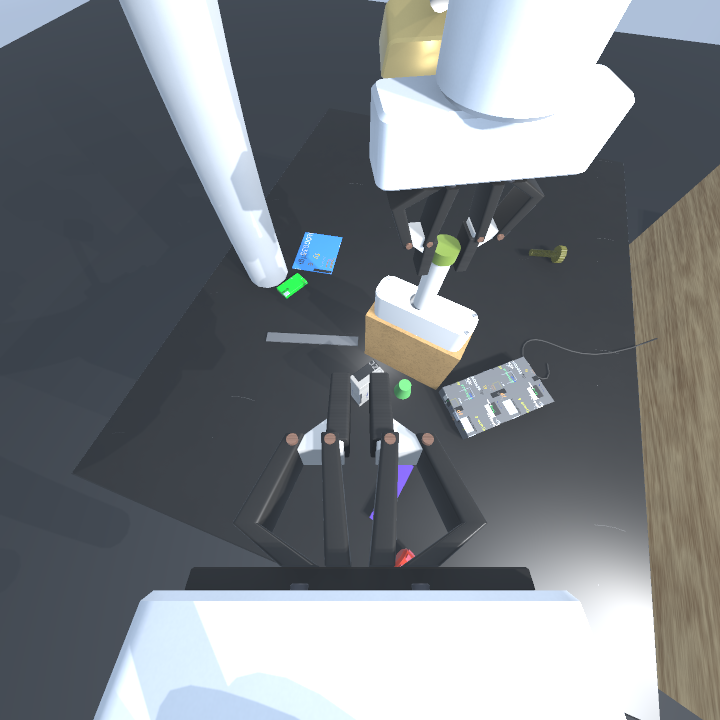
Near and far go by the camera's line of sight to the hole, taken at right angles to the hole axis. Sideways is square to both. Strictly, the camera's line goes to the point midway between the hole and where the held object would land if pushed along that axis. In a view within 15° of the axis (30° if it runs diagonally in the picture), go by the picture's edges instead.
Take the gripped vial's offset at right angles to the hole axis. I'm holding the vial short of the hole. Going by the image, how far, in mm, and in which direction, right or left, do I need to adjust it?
2.7 mm, left
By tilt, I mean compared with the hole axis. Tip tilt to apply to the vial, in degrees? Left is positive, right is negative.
-2.0°
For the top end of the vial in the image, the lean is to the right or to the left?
right
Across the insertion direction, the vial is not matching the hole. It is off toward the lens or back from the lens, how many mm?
Toward the lens, 5.0 mm.
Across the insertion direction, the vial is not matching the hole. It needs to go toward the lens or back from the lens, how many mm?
Back from the lens, 5.0 mm.
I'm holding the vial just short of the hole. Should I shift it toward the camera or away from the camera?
I should shift it away from the camera.
